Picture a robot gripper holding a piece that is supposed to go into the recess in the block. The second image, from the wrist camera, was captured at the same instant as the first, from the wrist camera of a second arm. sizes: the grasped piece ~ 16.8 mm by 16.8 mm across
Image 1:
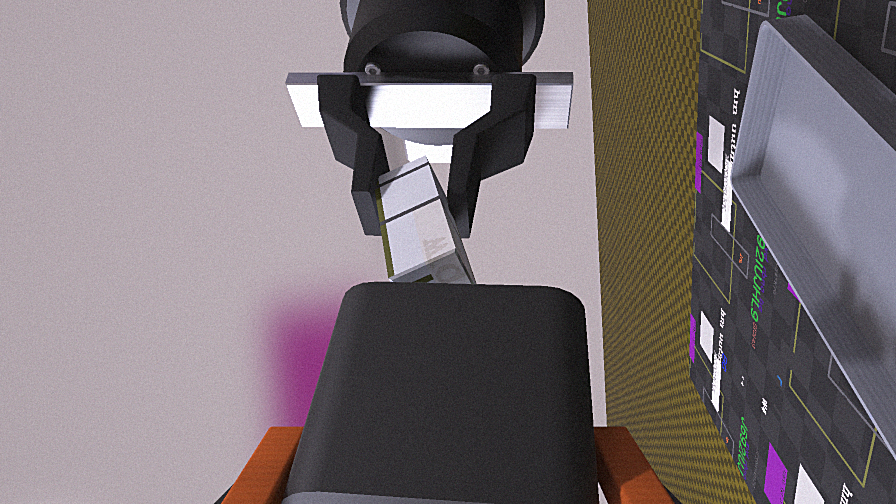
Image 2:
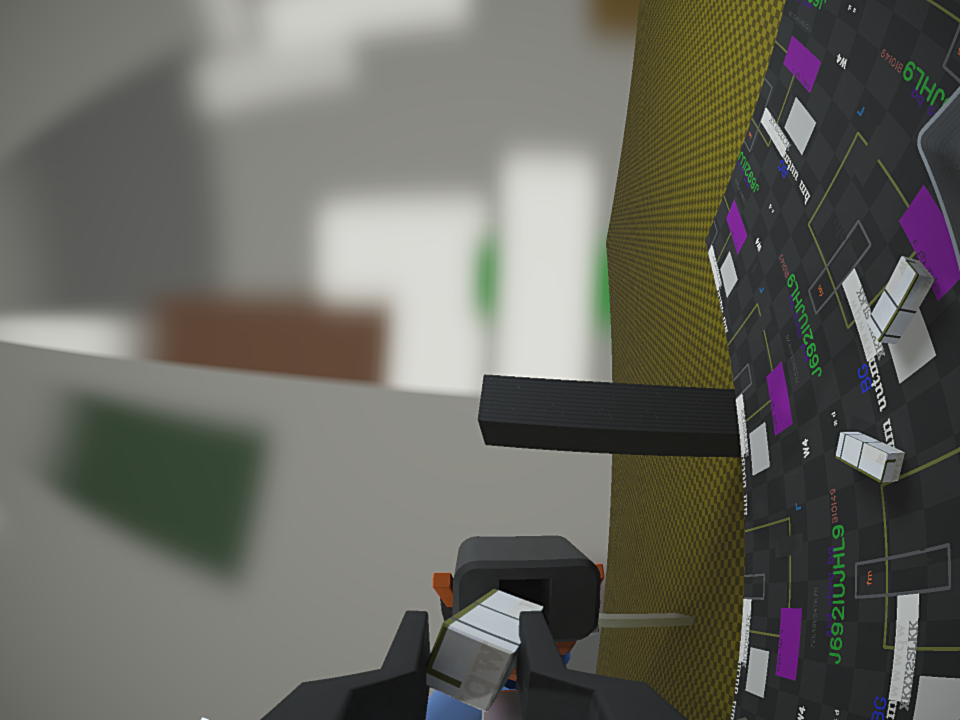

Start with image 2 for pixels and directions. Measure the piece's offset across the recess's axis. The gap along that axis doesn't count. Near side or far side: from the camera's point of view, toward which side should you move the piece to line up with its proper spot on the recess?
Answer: Near side
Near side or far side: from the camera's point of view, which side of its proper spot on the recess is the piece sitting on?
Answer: Far side
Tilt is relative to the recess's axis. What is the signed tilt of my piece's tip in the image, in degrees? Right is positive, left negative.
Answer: 13.4°
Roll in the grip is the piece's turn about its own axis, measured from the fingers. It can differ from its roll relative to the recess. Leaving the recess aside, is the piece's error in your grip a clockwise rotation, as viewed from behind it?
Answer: Yes
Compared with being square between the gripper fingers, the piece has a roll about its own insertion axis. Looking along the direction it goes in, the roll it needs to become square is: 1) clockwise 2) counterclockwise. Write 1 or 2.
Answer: 2
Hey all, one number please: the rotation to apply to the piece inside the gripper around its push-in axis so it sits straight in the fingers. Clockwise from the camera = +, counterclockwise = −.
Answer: -20.5°
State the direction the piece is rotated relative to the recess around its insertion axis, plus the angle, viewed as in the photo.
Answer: clockwise, 18.5°
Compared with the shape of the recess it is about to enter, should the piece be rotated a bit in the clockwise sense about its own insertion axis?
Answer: No
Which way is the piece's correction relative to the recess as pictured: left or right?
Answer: Right
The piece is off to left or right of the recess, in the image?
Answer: Left
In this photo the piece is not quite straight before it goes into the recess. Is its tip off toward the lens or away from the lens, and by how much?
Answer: Away from the lens, 12.0°
